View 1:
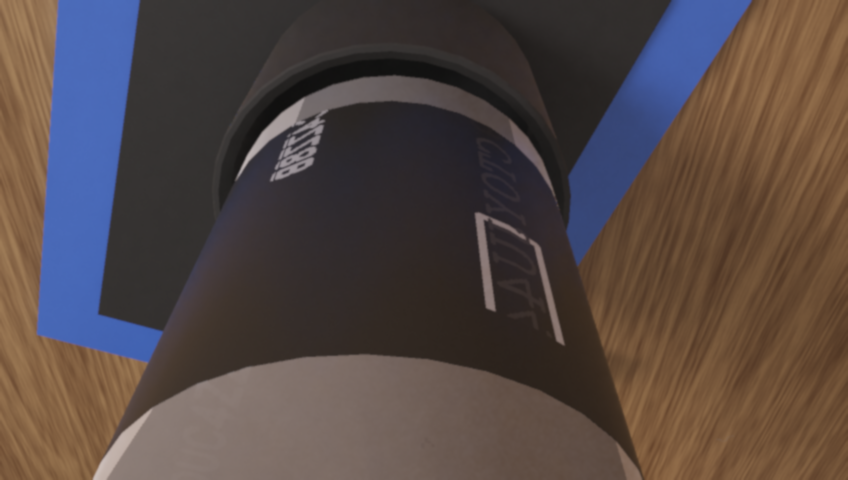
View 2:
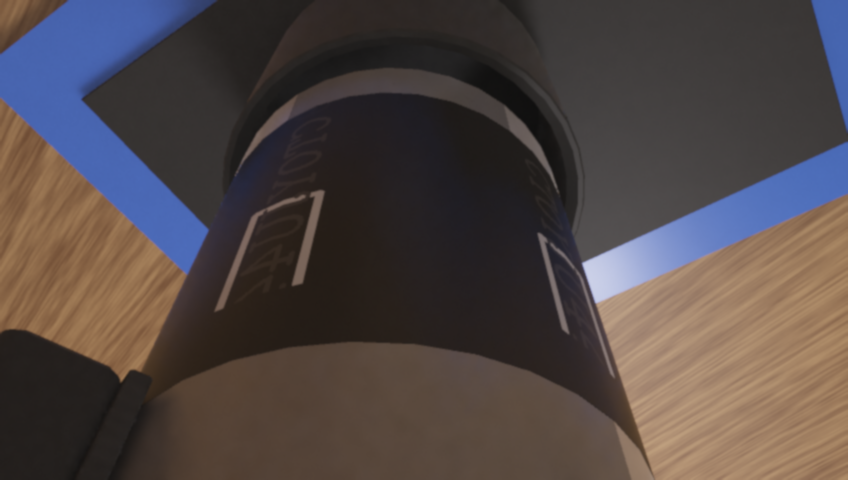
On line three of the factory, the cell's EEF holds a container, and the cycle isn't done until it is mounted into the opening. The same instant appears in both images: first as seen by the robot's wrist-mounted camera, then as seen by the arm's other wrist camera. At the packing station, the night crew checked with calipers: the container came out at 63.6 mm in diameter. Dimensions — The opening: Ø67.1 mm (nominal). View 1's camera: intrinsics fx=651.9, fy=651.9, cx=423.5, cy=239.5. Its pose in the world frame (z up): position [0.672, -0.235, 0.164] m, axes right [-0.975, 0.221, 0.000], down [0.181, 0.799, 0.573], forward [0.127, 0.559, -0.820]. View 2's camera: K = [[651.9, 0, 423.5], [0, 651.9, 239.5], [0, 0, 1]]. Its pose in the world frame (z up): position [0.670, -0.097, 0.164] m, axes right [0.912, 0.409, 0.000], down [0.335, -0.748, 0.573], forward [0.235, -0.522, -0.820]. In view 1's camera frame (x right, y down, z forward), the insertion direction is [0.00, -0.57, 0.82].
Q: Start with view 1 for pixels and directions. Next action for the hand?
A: It's lined up and straight, so guide it straight in.

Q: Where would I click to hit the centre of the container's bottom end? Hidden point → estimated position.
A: (396, 222)

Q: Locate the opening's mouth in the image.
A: (392, 219)

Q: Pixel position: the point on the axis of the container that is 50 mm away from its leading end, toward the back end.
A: (383, 418)

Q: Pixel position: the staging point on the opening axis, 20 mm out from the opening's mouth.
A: (387, 279)

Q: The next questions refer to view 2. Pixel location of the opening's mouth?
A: (404, 209)

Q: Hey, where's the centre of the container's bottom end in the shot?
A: (397, 216)

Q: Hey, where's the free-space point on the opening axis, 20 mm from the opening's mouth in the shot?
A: (401, 268)

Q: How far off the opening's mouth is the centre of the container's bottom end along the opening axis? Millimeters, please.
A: 2.5 mm

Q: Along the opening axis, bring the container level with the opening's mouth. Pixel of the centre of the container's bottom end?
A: (397, 210)

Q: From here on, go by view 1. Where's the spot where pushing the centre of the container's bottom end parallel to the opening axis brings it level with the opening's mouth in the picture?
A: (396, 215)

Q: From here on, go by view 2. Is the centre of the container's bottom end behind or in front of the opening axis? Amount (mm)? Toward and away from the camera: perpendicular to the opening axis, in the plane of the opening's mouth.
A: Behind, 0.3 mm
